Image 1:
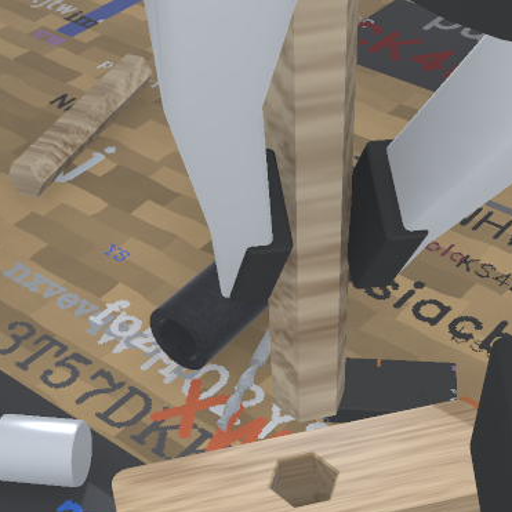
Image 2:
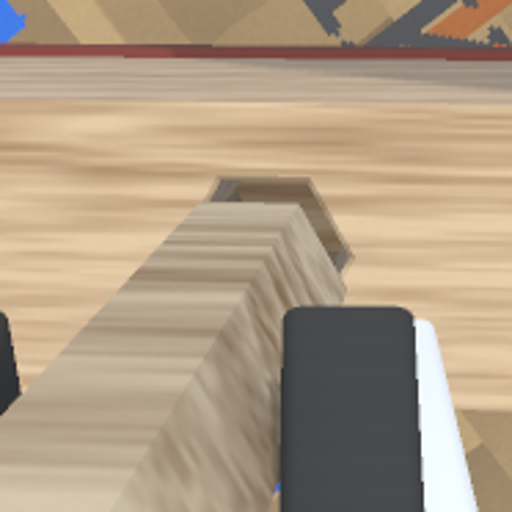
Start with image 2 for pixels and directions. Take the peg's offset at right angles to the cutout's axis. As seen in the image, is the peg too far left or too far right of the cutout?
Too far right
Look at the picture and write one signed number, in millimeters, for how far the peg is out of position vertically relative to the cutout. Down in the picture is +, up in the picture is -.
-3 mm
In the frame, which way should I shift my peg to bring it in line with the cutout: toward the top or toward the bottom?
bottom
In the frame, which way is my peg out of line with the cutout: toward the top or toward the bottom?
top
